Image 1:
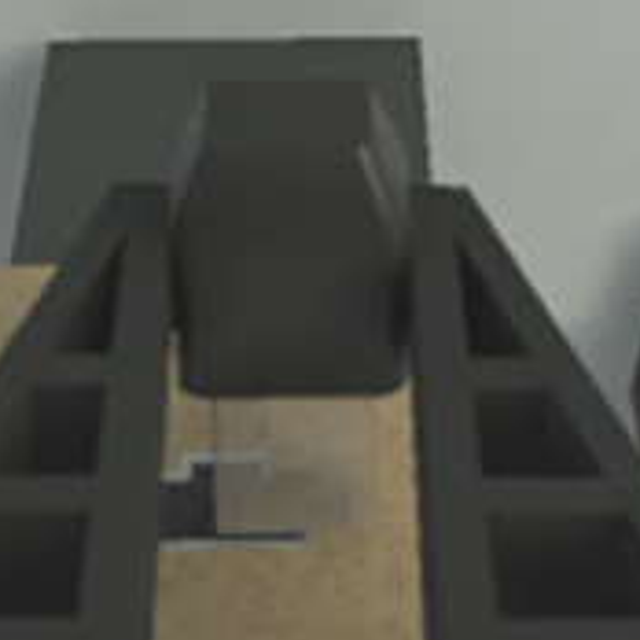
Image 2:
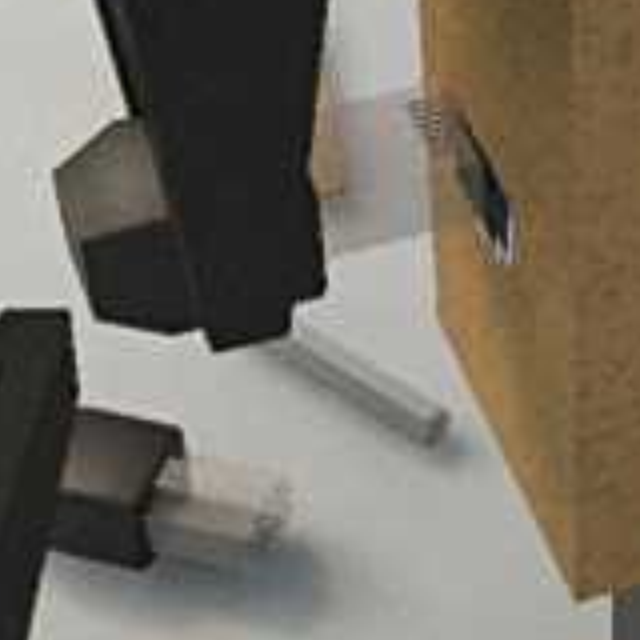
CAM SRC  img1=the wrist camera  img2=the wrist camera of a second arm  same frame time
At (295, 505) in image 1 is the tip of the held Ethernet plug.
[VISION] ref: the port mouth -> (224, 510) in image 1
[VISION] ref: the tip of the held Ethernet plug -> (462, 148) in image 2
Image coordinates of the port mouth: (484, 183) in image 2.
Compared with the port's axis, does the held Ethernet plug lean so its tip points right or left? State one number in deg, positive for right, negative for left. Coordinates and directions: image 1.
0
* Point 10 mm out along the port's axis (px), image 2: (374, 211)
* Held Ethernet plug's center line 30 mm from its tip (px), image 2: (127, 232)
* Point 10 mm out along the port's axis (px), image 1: (219, 407)
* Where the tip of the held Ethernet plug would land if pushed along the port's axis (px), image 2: (464, 148)
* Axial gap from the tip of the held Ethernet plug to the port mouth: 0.2 mm
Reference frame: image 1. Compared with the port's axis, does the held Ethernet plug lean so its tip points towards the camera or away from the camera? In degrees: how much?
0 deg
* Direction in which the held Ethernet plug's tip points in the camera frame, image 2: [0.94, -0.26, 0.24]
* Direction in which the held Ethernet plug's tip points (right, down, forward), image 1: [0.01, 0.82, 0.57]
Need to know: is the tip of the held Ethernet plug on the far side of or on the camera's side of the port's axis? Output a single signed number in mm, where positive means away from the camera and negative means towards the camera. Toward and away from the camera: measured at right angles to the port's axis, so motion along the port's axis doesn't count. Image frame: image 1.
0.1
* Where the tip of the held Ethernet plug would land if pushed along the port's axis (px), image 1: (295, 507)
